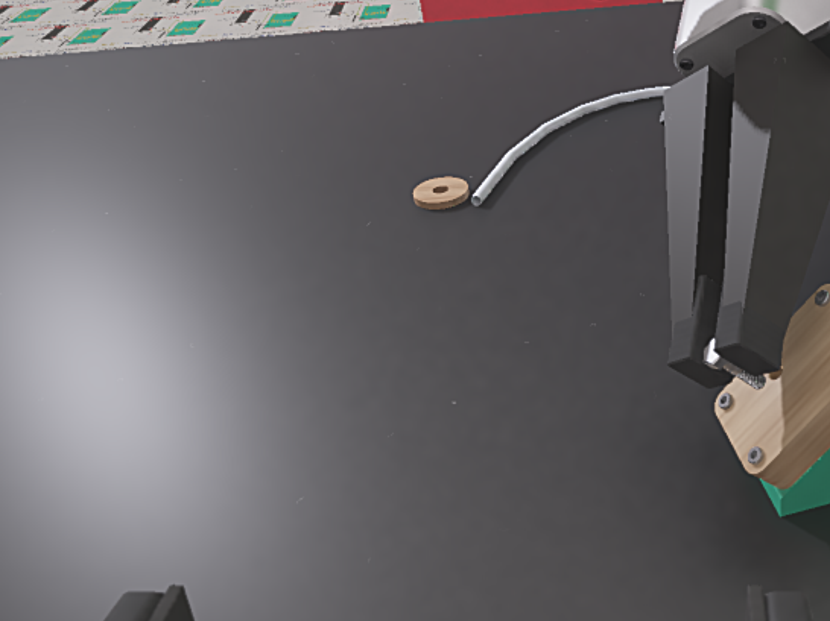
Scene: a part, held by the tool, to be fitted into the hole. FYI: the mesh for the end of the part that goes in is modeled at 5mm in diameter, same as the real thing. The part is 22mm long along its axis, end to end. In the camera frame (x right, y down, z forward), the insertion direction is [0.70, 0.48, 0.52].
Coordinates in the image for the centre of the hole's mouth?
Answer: (775, 371)
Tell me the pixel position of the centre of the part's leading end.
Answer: (760, 382)
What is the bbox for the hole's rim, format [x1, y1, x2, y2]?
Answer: [769, 364, 781, 379]
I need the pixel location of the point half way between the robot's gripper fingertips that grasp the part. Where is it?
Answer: (722, 367)
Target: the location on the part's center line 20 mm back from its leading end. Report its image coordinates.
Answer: (716, 353)
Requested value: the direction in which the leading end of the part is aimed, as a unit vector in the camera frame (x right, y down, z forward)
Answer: [0.69, 0.50, 0.51]
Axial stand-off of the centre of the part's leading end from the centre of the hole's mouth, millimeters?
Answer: 11.4 mm
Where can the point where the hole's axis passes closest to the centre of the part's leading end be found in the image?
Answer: (751, 356)
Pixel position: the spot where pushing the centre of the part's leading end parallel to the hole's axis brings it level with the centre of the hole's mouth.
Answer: (784, 397)
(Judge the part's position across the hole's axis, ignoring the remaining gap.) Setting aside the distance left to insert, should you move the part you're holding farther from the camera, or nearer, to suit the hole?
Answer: Farther
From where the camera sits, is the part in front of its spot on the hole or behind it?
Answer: in front
